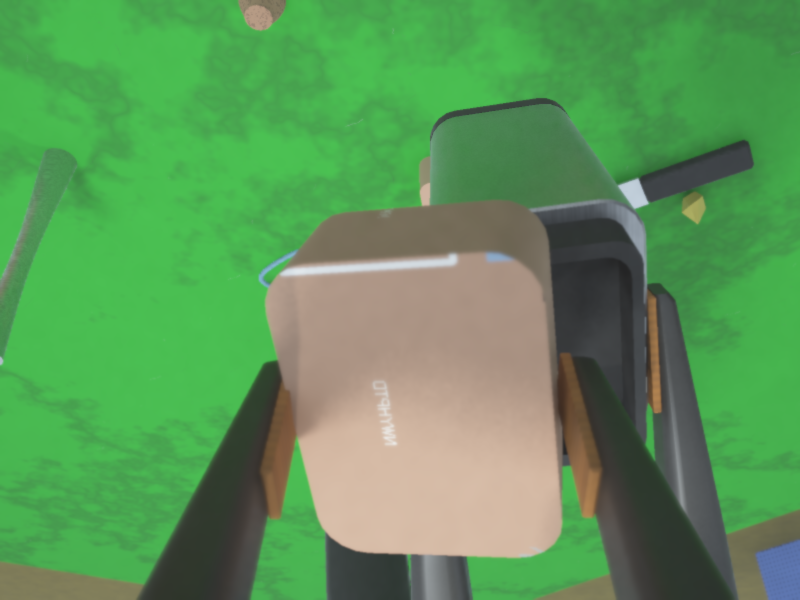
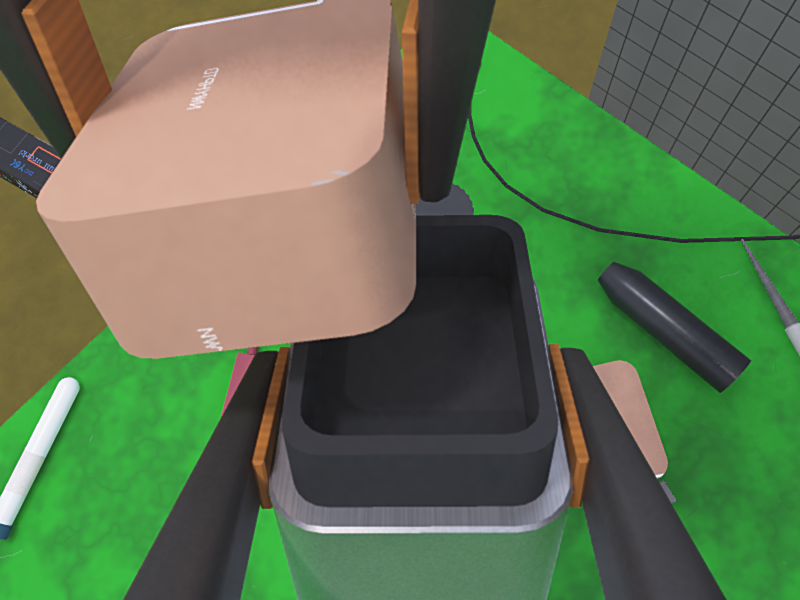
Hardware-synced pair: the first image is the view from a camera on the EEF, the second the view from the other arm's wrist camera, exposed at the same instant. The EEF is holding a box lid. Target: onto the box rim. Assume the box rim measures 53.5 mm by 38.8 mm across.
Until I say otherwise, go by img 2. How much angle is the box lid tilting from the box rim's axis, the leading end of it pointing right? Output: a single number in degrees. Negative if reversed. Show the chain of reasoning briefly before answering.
Leading end at (283, 220)
20 mm back along its center line: (245, 111)
If it were straight, that would be at (266, 111)
The difference has a component of 20.6 px left
At about 6.85 px/mm, that's 20.6 / 6.85 = 3.0 mm
Its rear end leans asin(3.0 / 20) = 9° that way, so its leading end points right
Final answer: 9
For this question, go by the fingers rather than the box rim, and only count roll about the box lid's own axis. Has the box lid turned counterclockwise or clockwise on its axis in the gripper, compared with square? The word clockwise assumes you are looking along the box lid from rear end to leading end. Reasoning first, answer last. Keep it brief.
Across its leading end, its midline runs from (157, 238) to (416, 201)
Square in the fingers, that would run from (162, 228) to (415, 211)
So it's rolled about 7° counterclockwise
Final answer: counterclockwise
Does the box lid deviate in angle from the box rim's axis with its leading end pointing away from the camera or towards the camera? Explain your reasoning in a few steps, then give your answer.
If it were straight, the box lid would be seen about 54° from end-on
It's seen about 57° from end-on
Its rear end leans 57 - 54 = 3° away from the camera, so its leading end points towards the camera
Final answer: towards
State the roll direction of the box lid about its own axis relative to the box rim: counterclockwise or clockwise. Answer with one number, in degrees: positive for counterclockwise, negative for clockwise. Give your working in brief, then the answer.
Across its leading end, its midline runs from (157, 238) to (416, 201)
Matched to the box rim, that would run from (157, 238) to (416, 201)
So it's rolled about 0°
Final answer: 0
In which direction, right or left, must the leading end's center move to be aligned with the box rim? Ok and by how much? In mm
20.3 mm right
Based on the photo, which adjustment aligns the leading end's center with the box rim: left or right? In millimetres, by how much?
20.3 mm right
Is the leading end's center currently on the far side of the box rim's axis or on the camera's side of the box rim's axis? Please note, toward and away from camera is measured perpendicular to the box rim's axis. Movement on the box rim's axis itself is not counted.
far side
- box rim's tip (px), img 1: (551, 366)
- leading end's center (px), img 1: (439, 349)
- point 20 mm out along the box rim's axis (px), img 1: (566, 423)
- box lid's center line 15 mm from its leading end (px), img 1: (427, 391)
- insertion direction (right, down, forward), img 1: [0.04, -0.45, 0.89]
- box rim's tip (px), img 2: (418, 315)
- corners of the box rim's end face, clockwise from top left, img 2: (313, 217), (521, 214), (564, 453), (276, 455)
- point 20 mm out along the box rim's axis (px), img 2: (417, 215)
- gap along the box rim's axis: 9.7 mm
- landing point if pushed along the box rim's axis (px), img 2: (291, 265)
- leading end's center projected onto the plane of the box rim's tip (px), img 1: (439, 325)
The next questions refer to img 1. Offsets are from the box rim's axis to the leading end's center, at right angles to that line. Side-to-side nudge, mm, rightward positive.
21.7 mm
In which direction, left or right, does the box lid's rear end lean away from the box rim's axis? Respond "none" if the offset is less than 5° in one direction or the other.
left
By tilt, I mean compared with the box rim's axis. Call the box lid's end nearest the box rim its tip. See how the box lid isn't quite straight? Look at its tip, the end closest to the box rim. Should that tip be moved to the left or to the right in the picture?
Left
